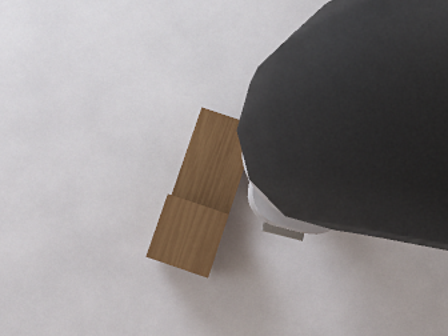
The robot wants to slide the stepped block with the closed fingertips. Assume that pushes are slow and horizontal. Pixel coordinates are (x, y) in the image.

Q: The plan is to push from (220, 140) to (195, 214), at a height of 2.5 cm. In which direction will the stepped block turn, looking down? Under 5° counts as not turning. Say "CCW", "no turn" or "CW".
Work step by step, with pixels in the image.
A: In the image, it goes mostly down.
The center of mass is at (198, 207).
The push's line passes through the center of mass.
Pushing down, through the center of mass, slides it with almost no turn.
Answer: no turn
